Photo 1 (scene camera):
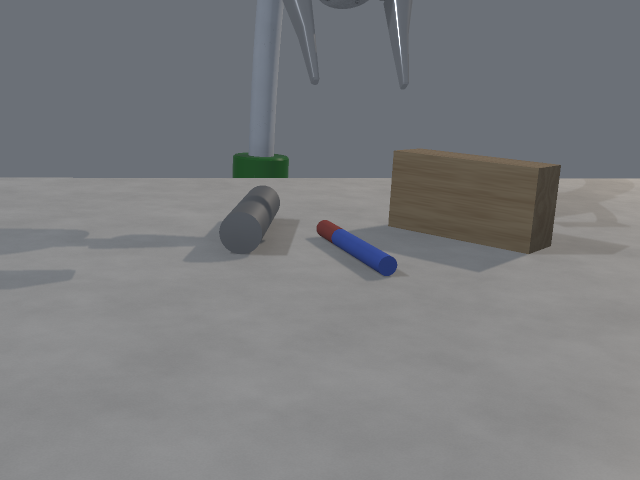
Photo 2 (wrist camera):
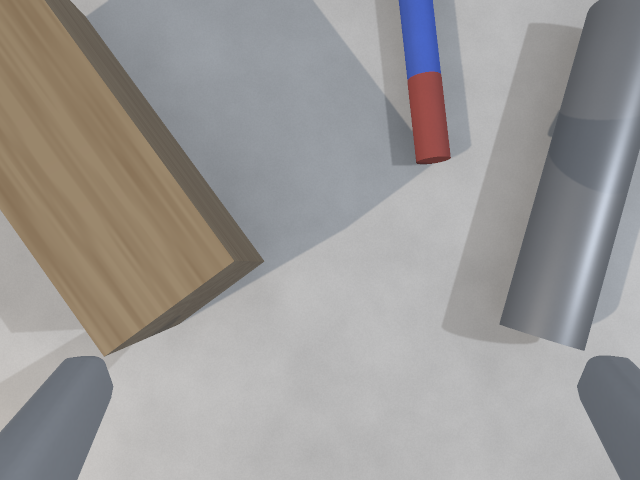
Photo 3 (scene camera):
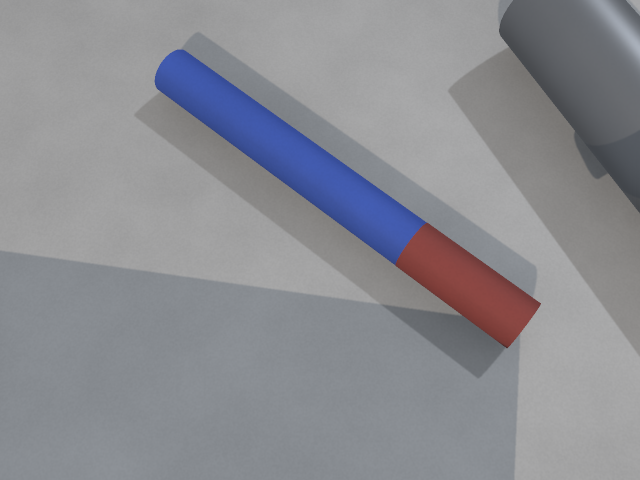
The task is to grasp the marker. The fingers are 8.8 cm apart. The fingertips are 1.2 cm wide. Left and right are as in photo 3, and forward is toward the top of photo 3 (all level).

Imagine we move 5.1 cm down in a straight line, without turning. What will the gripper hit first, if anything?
Nothing
